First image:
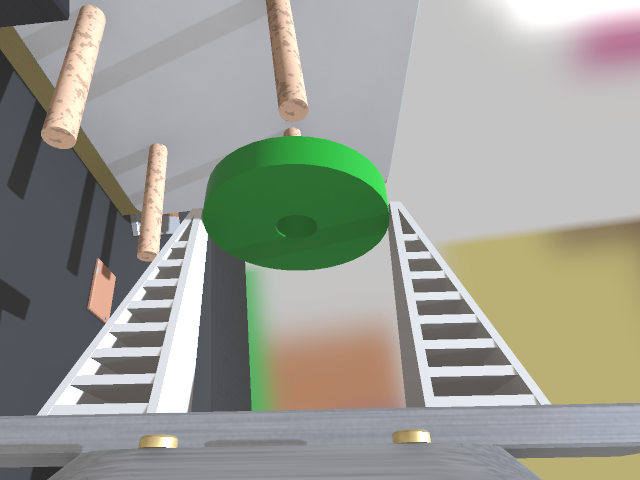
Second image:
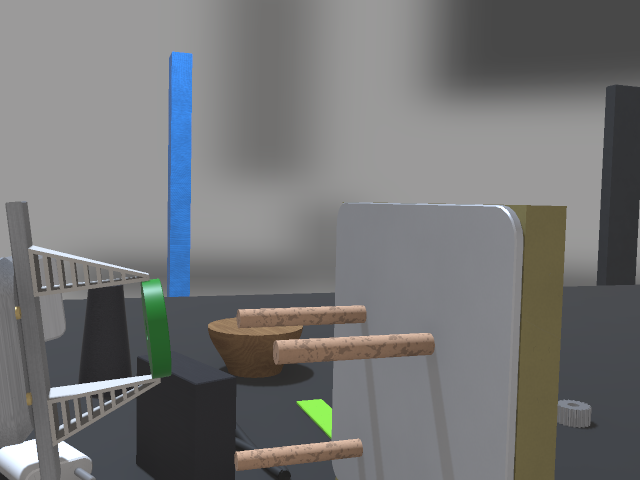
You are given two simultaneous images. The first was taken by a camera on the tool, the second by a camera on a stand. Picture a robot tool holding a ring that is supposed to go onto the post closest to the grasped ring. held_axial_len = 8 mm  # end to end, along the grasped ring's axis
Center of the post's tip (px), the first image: (293,110)
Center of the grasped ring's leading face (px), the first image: (297,200)
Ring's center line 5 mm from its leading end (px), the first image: (296,217)
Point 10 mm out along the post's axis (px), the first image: (297,135)
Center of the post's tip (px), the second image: (238,318)
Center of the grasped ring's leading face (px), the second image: (164,326)
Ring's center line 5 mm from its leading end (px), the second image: (153,328)
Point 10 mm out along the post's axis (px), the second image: (216,319)
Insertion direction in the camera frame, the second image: [0.95, 0.00, 0.32]
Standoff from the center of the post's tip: 32 mm
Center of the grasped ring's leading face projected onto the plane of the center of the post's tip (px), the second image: (238,323)
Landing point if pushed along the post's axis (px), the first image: (285,110)
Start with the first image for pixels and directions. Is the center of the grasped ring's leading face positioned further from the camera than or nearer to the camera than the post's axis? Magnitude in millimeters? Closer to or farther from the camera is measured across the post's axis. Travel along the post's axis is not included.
0 mm
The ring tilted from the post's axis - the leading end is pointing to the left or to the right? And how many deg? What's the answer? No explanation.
Right, 6°
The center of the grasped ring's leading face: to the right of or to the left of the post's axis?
Left
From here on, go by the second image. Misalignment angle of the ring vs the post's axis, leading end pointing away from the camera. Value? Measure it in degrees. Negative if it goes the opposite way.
-1
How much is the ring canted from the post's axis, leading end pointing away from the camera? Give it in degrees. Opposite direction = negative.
-1
